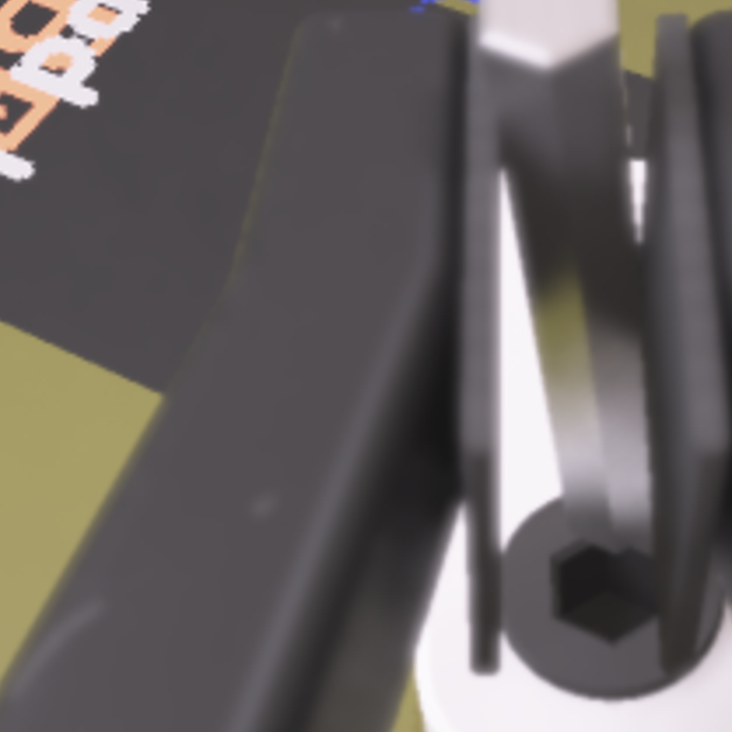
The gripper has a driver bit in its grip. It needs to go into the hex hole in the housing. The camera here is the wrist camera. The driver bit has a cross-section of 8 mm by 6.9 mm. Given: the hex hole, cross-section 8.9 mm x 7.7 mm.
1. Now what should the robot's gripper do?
Tilt the driver bit's top 4 degrees right and 3 degrees farther from the camera, pivoting on its lower end. Shift the driver bit 3.3 mm closer to the camera. Then push it straight in.
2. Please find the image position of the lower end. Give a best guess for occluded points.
[614, 507]
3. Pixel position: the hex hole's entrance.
[609, 583]
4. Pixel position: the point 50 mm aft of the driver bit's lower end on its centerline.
[555, 64]
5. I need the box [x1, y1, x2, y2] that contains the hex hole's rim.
[558, 534, 662, 635]
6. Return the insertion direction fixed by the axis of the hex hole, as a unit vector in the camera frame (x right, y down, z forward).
[0.04, 0.65, 0.76]
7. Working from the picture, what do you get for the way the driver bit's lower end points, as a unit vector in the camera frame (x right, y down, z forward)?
[0.11, 0.61, 0.78]
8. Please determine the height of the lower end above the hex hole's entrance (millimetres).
5.6 mm
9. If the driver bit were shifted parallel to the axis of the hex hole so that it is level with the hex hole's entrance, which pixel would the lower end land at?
[614, 545]
